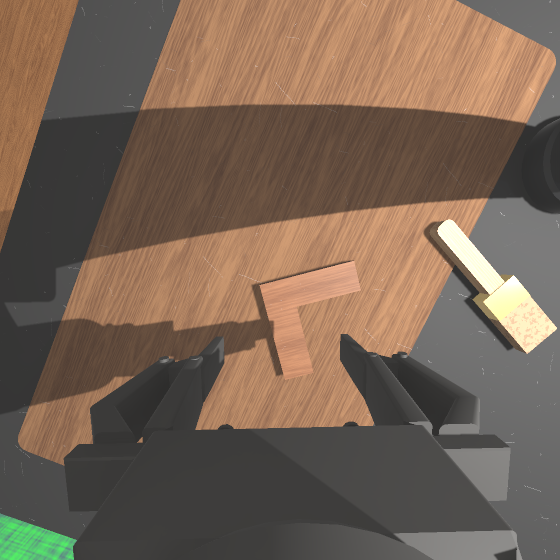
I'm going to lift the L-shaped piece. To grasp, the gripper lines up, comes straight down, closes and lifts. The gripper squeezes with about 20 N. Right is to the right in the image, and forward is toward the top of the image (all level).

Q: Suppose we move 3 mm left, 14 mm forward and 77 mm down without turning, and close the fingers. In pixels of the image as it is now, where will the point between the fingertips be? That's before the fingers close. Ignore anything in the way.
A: [277, 305]

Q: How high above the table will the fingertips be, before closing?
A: 7 mm

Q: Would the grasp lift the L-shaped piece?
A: No

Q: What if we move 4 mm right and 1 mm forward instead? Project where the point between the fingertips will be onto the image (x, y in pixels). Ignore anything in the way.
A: [288, 347]

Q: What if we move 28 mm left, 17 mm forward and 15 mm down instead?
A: [242, 318]
